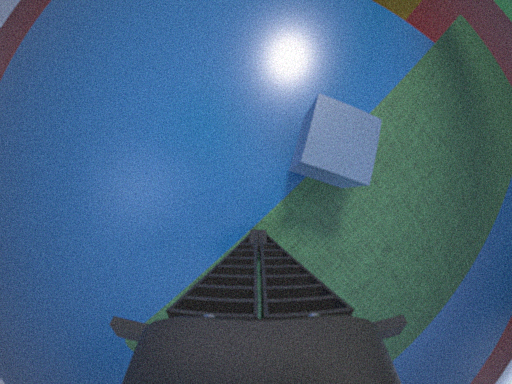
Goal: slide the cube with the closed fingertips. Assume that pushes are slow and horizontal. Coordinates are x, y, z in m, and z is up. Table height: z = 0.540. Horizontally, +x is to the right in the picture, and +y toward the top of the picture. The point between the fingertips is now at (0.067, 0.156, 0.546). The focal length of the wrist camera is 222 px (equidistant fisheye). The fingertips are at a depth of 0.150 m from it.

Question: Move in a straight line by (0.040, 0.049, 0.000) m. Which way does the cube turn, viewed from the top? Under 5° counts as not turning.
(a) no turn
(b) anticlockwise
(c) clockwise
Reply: a

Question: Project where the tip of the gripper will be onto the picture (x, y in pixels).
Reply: (315, 165)

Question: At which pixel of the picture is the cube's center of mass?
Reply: (333, 146)
